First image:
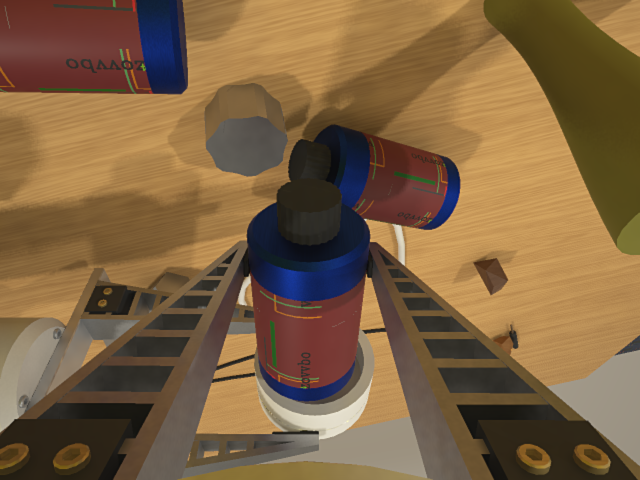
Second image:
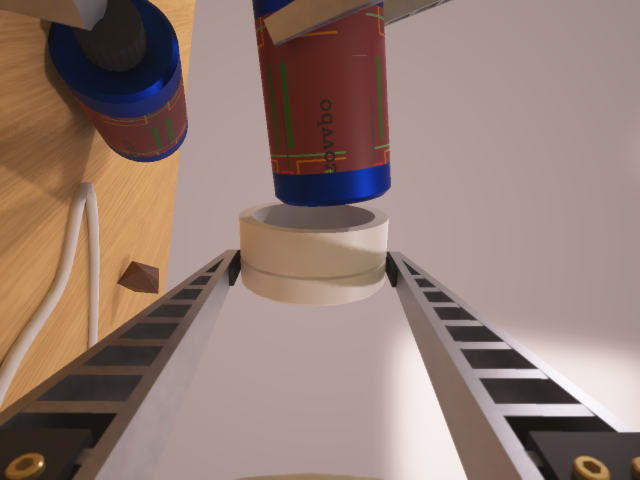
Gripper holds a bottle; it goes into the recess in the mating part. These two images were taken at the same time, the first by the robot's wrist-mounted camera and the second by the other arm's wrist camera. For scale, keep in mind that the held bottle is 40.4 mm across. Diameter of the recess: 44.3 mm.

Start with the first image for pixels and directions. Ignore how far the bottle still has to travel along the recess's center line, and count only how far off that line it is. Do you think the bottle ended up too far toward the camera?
Yes
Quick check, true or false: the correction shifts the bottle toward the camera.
False
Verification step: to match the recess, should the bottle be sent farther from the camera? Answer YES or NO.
YES
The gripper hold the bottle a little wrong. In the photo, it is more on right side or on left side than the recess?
Left side
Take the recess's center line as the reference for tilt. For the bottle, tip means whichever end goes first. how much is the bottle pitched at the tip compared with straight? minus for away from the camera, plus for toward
+6.0°
